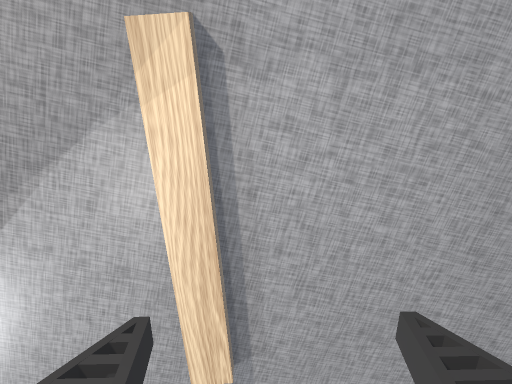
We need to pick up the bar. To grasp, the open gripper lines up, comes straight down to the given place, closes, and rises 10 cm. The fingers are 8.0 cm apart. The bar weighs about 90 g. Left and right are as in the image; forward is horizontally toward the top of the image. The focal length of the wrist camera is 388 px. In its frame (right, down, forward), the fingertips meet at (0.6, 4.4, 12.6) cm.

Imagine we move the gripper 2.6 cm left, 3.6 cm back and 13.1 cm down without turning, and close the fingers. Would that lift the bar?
Yes

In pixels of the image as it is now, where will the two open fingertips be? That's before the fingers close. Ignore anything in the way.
(162, 229) and (282, 227)

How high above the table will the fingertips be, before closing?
0.8 cm

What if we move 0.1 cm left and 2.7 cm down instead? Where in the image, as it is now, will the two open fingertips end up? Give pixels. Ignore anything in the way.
(164, 279) and (369, 275)

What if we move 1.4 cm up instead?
(140, 365) and (414, 359)

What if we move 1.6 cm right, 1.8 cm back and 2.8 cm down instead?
(210, 314) and (405, 310)

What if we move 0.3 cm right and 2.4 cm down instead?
(173, 282) and (381, 279)

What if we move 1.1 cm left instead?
(116, 330) and (363, 325)

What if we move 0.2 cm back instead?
(152, 335) and (396, 330)

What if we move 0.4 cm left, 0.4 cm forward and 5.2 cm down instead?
(167, 237) and (347, 234)
